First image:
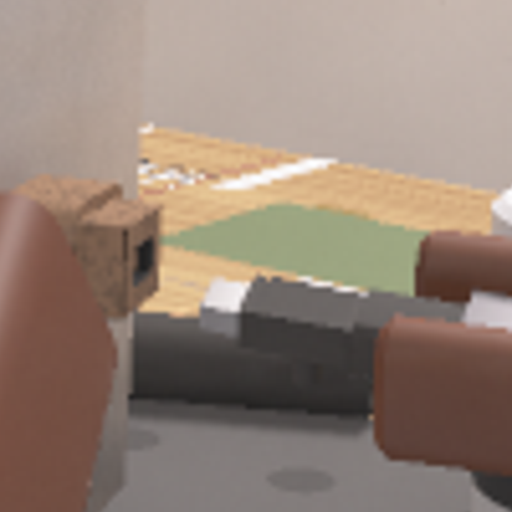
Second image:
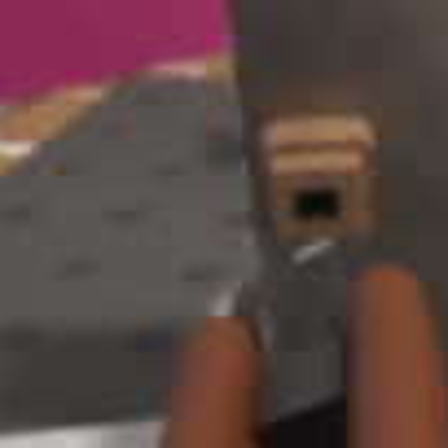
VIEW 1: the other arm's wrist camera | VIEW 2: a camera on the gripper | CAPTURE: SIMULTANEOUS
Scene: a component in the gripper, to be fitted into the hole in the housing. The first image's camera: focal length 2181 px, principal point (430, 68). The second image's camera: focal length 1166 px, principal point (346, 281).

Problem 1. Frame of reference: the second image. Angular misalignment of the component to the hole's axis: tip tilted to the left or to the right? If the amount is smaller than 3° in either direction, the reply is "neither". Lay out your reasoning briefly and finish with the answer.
Tip at (317, 254)
30 mm back along its center line: (314, 364)
If it were straight, that would be at (312, 353)
The difference has a component of 2.3 px to the right
At about 7.63 px/mm, that's 2.3 / 7.63 = 0.3 mm
Its rear end leans asin(0.3 / 30) = 1° that way, so its tip points to the left
So: neither
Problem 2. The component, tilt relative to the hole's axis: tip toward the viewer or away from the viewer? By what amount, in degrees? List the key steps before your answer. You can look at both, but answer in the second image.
Tip at (317, 254)
30 mm back along its center line: (314, 364)
If it were straight, that would be at (312, 353)
The difference has a component of 11.4 px away from the viewer
At about 6.58 px/mm, that's 11.4 / 6.58 = 1.7 mm
Its rear end leans asin(1.7 / 30) = 3° that way, so its tip points toward the viewer
So: toward, 3°
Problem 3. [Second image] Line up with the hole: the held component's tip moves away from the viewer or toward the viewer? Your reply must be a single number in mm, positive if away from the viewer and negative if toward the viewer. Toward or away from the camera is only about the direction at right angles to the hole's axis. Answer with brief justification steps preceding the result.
The second image: tip at (317, 254), hole at (316, 204)
The first image: tip at (206, 303), hole at (143, 260)
Let g be the gap along the axis, d the offset away from the second image's camera, and s the offset to the right in the second image
s ≈ 0.4 mm
In the second image it looks 7.7 mm out along the axis: 0.39 g + 0.92 d = 7.7
In the first image it looks 8.8 mm out along the axis: 0.95 g + 0.05 d + 0.3 s = 8.8
Solving: g = 8.9 mm, d = 4.6 mm
So: -4.6
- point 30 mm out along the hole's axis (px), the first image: (368, 288)
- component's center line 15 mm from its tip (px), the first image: (318, 324)
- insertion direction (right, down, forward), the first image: [-0.98, -0.10, 0.18]
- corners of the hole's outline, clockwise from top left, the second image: (294, 192), (336, 189), (338, 217), (297, 219)
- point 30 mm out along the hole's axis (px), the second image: (312, 291)
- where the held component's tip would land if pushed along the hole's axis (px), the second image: (318, 231)
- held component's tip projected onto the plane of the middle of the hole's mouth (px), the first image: (141, 295)
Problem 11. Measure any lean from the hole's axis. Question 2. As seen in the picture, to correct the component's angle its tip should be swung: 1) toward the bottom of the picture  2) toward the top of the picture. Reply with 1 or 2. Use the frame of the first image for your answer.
1
